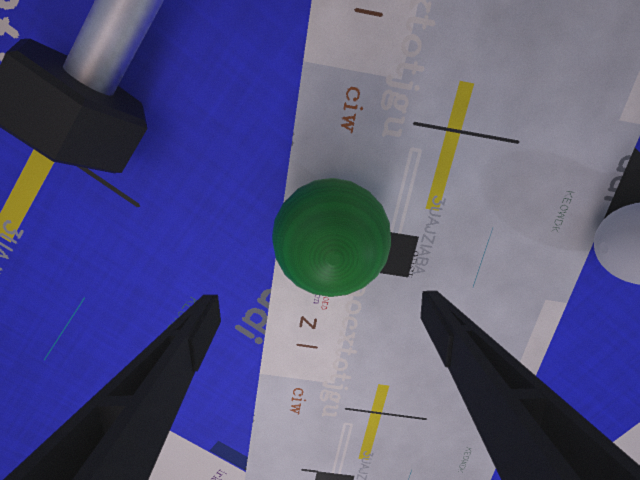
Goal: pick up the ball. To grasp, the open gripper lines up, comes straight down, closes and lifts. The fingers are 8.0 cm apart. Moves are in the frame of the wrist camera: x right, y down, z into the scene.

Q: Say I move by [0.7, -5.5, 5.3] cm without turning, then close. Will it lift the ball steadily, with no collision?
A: No

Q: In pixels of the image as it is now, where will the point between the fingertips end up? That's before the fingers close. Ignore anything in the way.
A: [332, 187]
